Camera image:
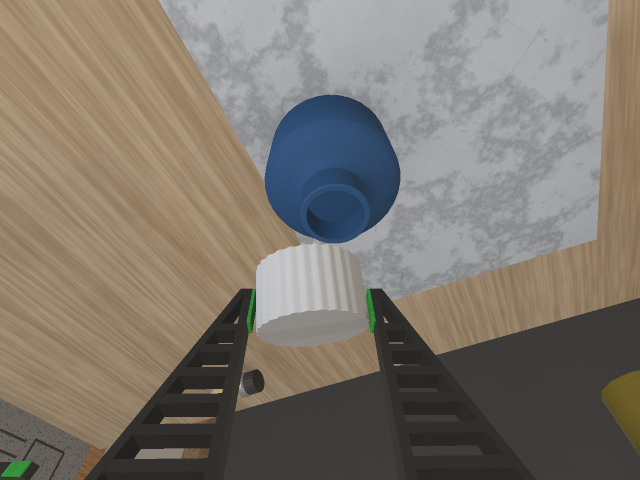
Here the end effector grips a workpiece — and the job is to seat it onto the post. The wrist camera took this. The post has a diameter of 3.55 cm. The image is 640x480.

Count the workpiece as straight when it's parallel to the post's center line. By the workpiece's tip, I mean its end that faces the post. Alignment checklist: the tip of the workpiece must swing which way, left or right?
right
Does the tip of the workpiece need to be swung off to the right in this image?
Yes.
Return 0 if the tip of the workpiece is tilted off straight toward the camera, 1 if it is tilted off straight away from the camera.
0
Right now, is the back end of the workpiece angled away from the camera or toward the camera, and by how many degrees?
Away from the camera, 21.8 degrees
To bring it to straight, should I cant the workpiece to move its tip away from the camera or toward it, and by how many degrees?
Tip away from the camera, 21.8°
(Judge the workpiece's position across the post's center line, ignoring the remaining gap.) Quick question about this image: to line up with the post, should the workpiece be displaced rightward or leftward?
It should be displaced rightward.
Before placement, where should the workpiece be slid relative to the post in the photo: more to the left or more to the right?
It should be slid more to the right.
